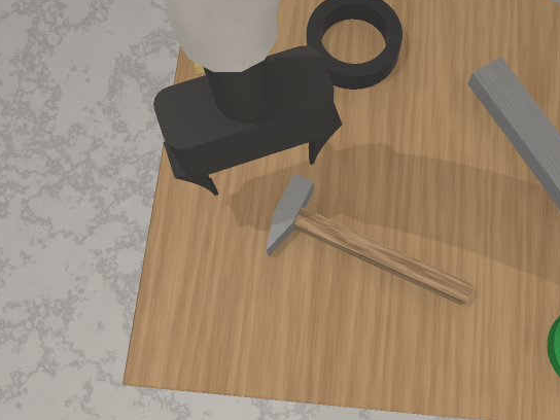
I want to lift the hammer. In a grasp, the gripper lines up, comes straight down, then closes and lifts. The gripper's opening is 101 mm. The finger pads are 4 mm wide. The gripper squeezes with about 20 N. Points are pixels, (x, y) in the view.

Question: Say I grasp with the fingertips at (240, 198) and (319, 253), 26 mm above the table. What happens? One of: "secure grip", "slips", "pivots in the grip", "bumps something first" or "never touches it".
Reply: never touches it
